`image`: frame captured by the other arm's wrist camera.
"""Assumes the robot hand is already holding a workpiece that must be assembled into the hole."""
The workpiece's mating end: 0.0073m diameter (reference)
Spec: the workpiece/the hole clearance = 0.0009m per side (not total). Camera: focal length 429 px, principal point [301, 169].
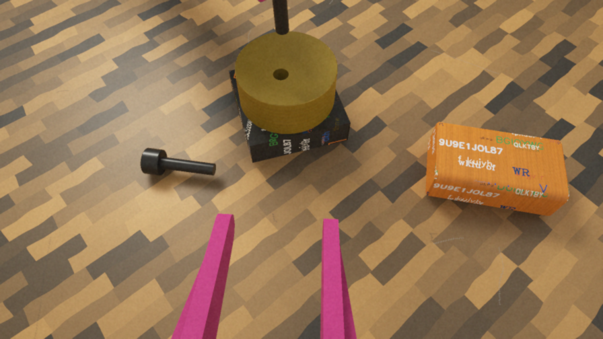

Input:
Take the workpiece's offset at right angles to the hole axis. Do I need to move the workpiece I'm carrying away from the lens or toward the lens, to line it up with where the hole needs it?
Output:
I need to move it toward the lens.
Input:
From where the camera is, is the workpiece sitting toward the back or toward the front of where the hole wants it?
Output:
back
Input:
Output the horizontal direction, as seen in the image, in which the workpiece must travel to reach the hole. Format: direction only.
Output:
left
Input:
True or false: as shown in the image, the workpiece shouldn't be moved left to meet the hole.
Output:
False
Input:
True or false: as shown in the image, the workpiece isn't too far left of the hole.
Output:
True
